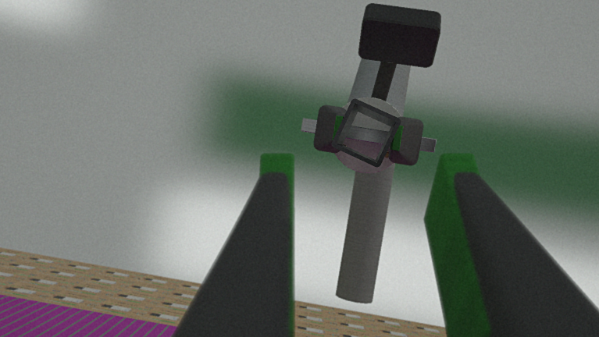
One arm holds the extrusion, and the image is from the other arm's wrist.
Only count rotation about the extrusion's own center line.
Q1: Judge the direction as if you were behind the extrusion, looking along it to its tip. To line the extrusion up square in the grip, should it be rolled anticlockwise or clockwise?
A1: Clockwise
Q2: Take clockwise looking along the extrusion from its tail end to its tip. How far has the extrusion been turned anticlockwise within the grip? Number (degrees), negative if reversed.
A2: 16
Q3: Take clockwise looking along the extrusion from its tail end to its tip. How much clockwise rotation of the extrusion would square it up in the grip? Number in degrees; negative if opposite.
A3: 16
